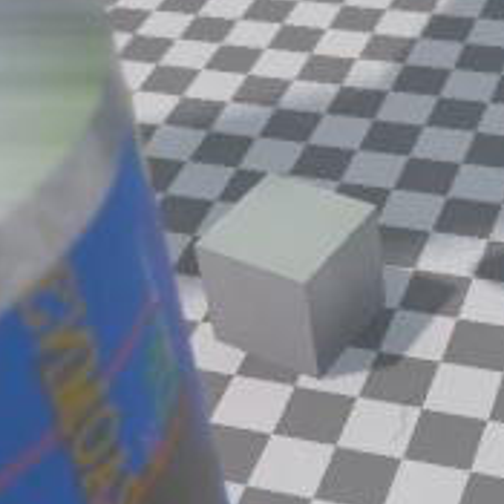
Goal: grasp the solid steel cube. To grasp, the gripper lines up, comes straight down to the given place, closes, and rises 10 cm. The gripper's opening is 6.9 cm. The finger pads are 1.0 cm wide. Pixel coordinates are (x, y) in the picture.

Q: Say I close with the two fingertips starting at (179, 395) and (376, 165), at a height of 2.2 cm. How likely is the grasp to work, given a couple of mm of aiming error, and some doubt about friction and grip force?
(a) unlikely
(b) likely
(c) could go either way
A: b
